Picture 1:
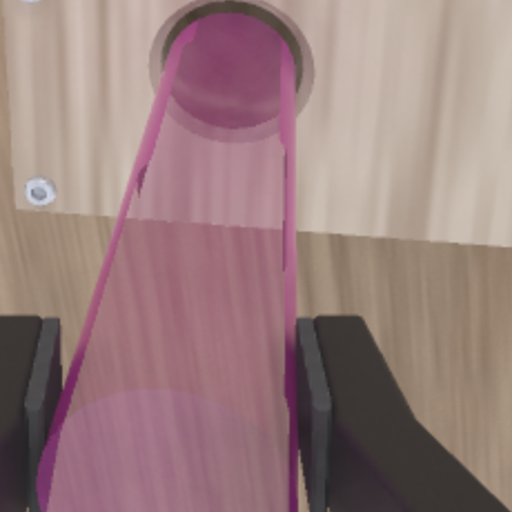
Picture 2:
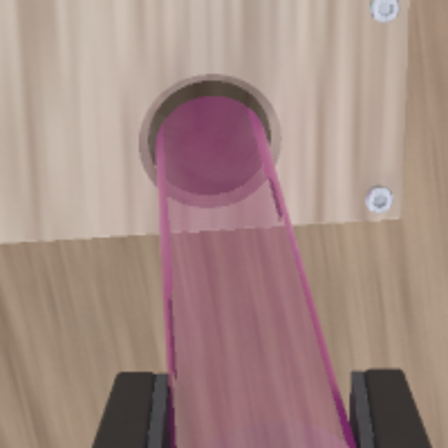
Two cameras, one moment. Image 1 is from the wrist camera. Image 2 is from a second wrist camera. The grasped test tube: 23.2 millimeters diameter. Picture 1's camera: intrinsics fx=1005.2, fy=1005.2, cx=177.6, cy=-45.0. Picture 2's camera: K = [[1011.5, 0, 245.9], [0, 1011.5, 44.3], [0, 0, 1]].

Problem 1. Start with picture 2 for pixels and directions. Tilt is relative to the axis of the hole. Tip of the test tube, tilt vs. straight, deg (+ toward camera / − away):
4°
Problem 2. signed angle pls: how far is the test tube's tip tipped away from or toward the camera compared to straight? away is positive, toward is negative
-4°
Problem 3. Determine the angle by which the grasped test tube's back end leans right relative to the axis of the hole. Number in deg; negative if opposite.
-1
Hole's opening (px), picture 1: [230, 71]
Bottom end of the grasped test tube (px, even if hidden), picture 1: [230, 71]
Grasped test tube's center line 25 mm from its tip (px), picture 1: [220, 134]
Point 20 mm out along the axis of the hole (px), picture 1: [222, 127]
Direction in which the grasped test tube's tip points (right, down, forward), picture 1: [0.11, -0.28, 0.95]
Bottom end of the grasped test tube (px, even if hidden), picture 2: [211, 145]
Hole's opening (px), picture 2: [210, 142]
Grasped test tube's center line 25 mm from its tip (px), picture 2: [221, 204]
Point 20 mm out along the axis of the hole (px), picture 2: [219, 181]
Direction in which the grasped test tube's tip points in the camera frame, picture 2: [-0.11, -0.35, 0.93]
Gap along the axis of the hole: 1 mm
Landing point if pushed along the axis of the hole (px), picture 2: [210, 143]
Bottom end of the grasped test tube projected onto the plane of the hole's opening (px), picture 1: [230, 69]
